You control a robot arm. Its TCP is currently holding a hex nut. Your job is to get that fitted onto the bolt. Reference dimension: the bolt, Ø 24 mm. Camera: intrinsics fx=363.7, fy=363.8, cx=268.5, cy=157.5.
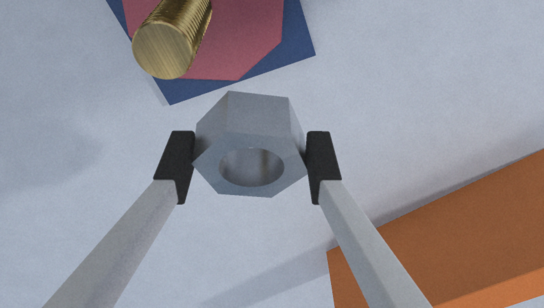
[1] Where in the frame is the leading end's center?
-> (251, 128)

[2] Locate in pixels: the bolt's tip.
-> (162, 52)

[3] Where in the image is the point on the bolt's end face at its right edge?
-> (190, 61)

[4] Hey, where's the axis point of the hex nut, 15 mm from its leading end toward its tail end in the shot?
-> (251, 157)

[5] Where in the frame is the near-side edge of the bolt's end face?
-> (166, 25)

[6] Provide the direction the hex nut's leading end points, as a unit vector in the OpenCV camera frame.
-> [-0.03, -0.79, 0.62]

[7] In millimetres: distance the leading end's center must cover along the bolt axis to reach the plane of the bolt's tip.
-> 9 mm

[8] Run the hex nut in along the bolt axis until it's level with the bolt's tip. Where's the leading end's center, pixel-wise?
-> (252, 116)

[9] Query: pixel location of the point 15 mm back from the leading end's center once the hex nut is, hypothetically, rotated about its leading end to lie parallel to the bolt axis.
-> (250, 150)

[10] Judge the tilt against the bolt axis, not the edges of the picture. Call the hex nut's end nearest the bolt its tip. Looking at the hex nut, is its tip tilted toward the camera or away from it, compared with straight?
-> toward

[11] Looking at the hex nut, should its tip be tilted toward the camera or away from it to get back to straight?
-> away

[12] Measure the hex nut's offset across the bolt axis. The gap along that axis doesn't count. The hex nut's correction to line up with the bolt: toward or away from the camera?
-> Toward

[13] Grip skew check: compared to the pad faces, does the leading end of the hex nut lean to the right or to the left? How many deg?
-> 1° left

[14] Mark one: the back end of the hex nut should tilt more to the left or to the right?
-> left

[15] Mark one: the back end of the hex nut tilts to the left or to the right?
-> right
